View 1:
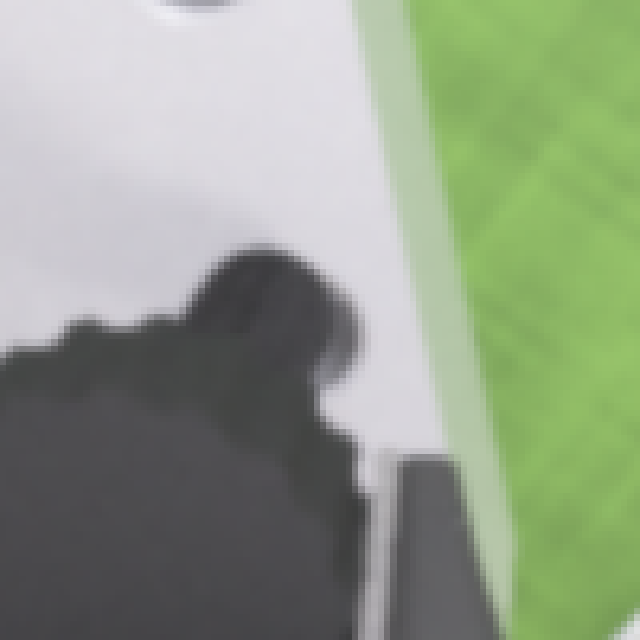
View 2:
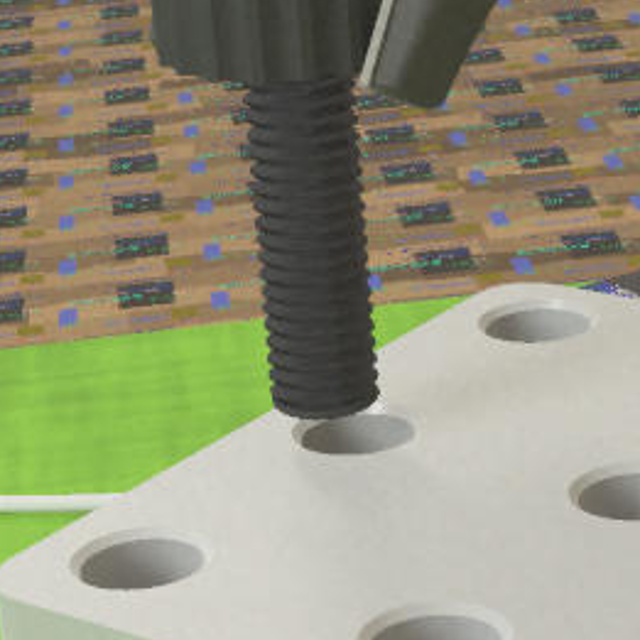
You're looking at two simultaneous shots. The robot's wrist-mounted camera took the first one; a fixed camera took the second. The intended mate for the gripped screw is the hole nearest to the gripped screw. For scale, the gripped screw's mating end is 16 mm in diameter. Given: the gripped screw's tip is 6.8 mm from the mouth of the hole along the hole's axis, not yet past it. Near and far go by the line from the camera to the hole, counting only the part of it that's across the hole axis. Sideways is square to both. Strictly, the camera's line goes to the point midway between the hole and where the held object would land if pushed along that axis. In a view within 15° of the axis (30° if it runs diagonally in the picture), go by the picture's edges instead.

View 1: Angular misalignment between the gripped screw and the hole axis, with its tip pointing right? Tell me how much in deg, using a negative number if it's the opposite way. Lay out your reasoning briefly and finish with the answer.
Tip at (267, 309)
50 mm back along its center line: (162, 509)
If it were straight, that would be at (165, 506)
The difference has a component of 1.2 px left
At about 11.73 px/mm, that's 1.2 / 11.73 = 0.1 mm
Its back end leans asin(0.1 / 50) = 0° that way
Answer: 0

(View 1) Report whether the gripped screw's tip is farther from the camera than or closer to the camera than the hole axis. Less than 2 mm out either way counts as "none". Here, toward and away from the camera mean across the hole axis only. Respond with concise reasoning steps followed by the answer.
View 1: tip at (267, 309), hole at (286, 338)
View 2: tip at (325, 400), hole at (357, 428)
Let g be the gap along the axis, d the offset away from view 1's camera, and s the offset to the right in view 1
s ≈ -3.5 mm
In view 1 it looks -2.2 mm out along the axis: 0.39 g + 0.92 d + 0.02 s = -2.2
In view 2 it looks 4.4 mm out along the axis: 0.92 g + 0.1 d + 0.38 s = 4.4
Solving: g = 6.8 mm, d = -5.2 mm
Answer: Closer

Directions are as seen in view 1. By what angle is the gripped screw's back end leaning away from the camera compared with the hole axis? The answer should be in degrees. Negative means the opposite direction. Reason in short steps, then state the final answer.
If it were straight, the gripped screw would be seen about 22° from end-on
It's seen about 23° from end-on
Its back end leans 23 - 22 = 1° farther from the camera, so its tip points closer to the camera
Answer: 1
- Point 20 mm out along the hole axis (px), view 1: (256, 404)
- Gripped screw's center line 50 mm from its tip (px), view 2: (297, 65)
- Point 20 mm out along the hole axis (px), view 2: (345, 300)
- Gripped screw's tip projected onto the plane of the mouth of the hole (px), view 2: (329, 443)
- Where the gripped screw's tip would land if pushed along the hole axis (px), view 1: (277, 289)

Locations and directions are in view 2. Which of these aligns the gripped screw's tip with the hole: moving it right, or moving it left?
Right
